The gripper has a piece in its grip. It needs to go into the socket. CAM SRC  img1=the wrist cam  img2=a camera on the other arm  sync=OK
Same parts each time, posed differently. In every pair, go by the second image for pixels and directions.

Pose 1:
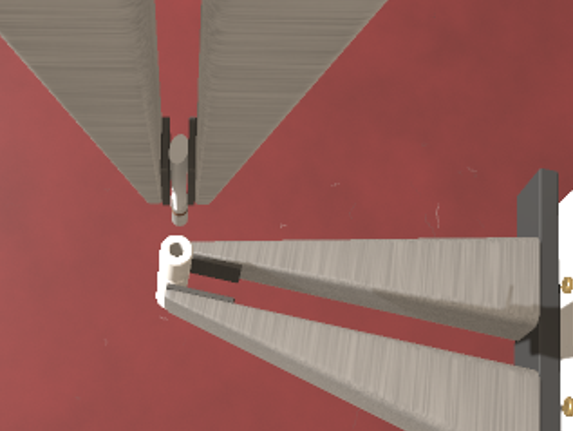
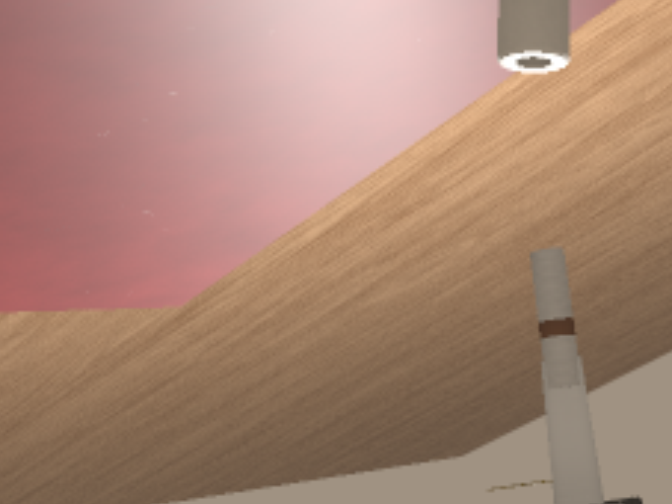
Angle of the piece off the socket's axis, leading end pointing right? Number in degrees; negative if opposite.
-8
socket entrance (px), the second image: [533, 62]
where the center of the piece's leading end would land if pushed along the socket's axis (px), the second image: [547, 63]
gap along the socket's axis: 22.9 mm

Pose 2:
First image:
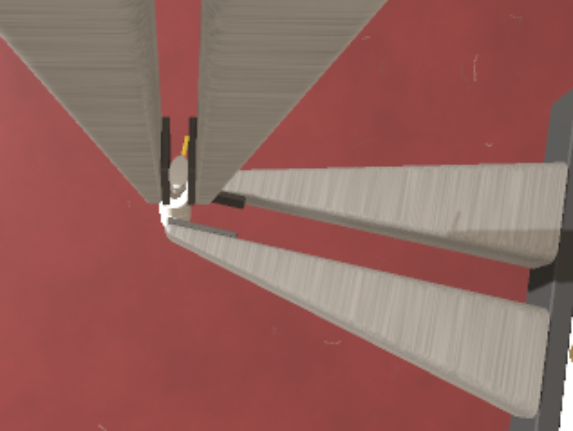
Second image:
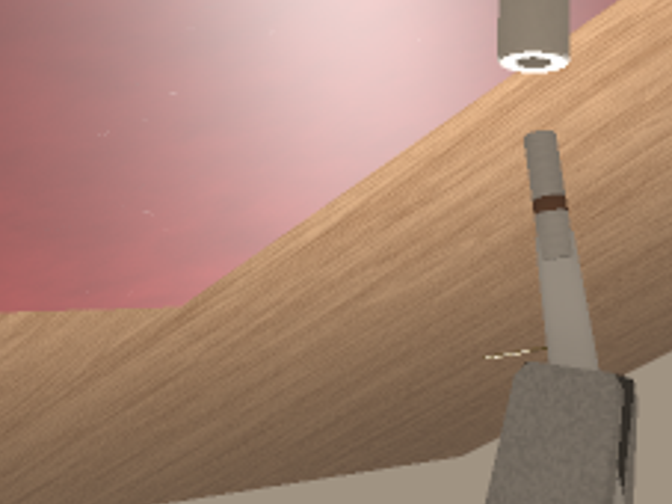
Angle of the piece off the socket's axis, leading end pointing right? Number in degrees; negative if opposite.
-8
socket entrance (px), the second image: [533, 62]
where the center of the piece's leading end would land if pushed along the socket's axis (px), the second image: [540, 59]
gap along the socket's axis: 9.4 mm

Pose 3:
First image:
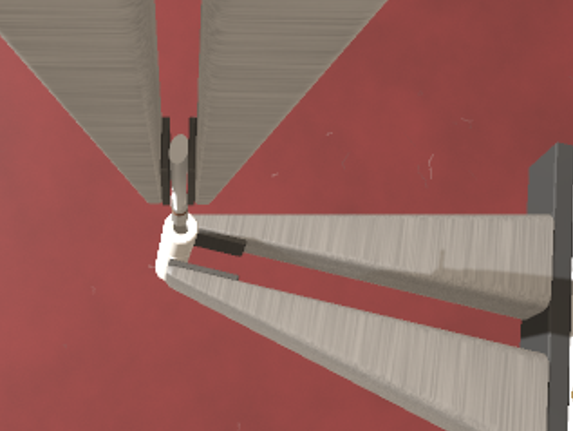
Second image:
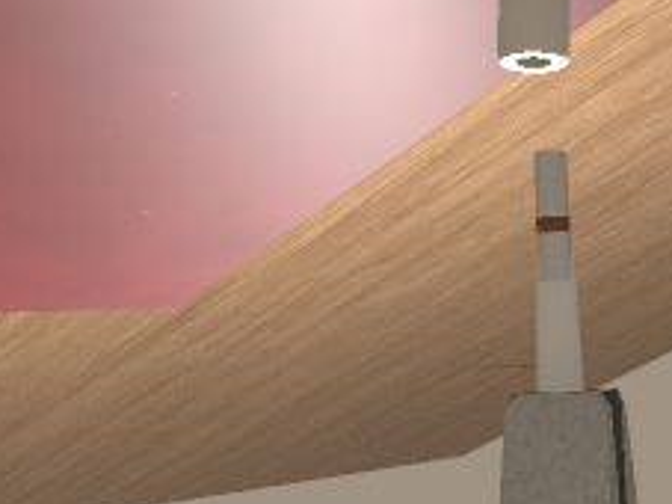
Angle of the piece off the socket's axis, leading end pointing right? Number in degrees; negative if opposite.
-3
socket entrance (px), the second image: [533, 62]
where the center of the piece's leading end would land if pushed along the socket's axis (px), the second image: [550, 65]
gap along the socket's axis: 11.0 mm

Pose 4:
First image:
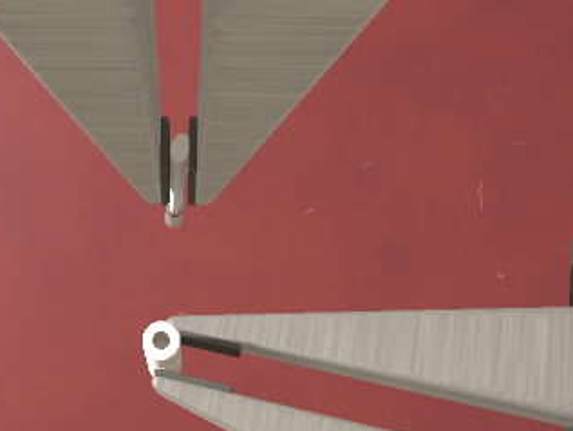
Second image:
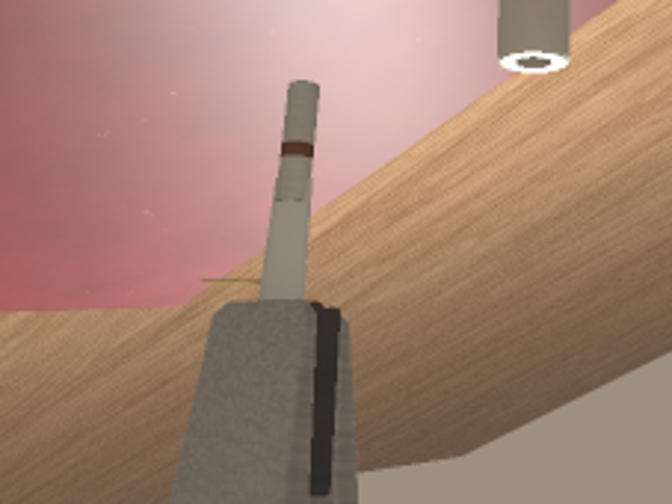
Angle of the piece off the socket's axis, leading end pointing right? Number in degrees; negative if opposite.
1
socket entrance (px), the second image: [533, 62]
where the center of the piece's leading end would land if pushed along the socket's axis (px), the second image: [305, 72]
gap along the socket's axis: 1.7 mm

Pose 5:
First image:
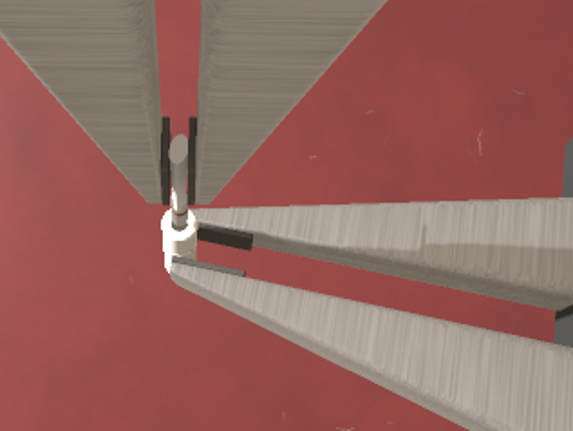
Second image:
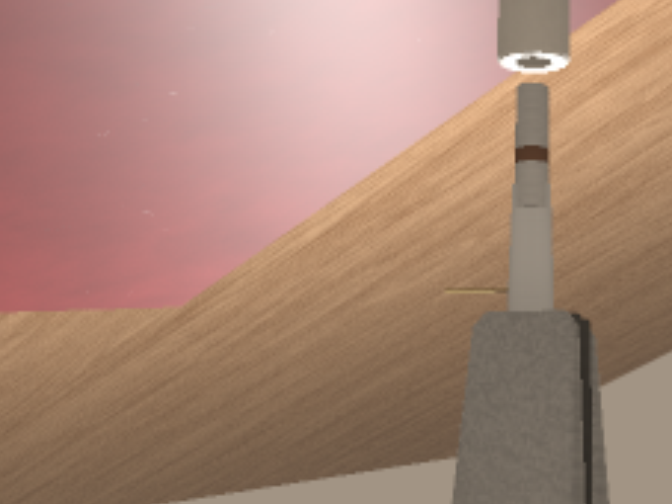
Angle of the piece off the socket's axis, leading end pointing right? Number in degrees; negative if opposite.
0
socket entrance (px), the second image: [533, 62]
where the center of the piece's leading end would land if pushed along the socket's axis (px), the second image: [532, 62]
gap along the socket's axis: 3.1 mm
